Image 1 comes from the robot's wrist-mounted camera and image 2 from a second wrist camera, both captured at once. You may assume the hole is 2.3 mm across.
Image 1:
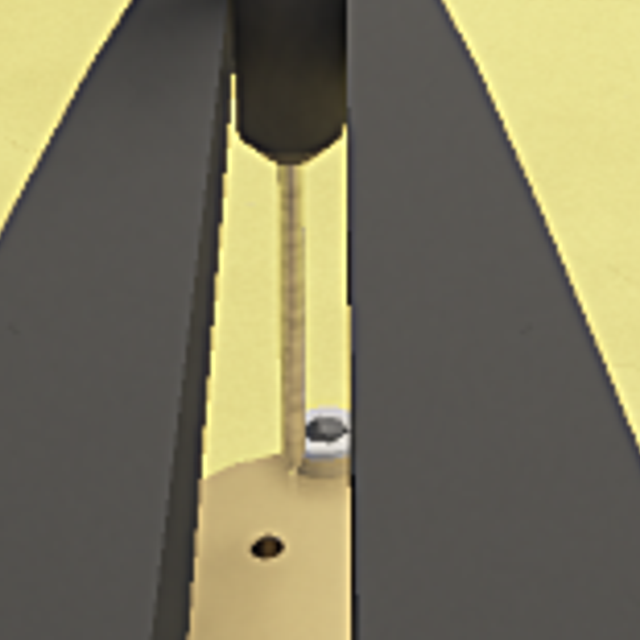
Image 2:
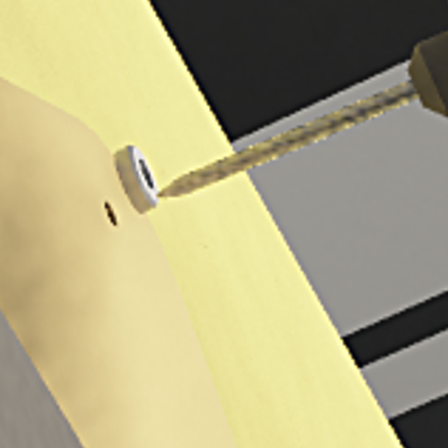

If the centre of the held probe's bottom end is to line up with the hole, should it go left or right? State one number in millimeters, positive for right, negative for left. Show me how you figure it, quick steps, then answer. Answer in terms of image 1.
Tip at [293, 478], hole at [266, 547]
Gap along the axis ≈ 3.8 mm
Pushed straight in, it lands at [296, 520]
Its miss has a component of 31.1 px right
Scale that way ≈ 13.57 px/mm
Offset = 31.1 / 13.57 = 2.3 mm
Final answer: -2.3
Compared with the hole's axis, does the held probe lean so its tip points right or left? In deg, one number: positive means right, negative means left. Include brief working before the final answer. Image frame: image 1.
Tip at [293, 478]
30 mm back along its center line: [290, 118]
If it were straight, that would be at [271, 119]
The difference has a component of 18.7 px right
At about 14.72 px/mm, that's 18.7 / 14.72 = 1.3 mm
Its rear end leans asin(1.3 / 30) = 2° that way, so its tip points left
Final answer: -2
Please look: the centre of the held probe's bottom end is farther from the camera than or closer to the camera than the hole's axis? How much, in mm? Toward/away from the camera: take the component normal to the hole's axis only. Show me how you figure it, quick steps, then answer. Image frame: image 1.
Image 1: tip at [293, 478], hole at [266, 547]
Image 2: tip at [155, 197], hole at [111, 214]
Let g be the gap along the axis, d the offset away from image 1's camera, and s the offset to the right in image 1
s ≈ 2.3 mm
In image 1 it looks 4.7 mm out along the axis: 0.78 g + 0.63 d - 0.01 s = 4.7
In image 2 it looks 4.6 mm out along the axis: 0.97 g + 0.2 d + 0.14 s = 4.6
Solving: g = 3.8 mm, d = 2.7 mm
Final answer: 2.7 mm farther
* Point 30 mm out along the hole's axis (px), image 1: [242, 190]
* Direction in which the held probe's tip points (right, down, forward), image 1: [0.00, 0.91, 0.41]
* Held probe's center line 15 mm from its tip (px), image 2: [296, 138]
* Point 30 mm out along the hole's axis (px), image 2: [395, 82]
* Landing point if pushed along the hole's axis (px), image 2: [120, 213]
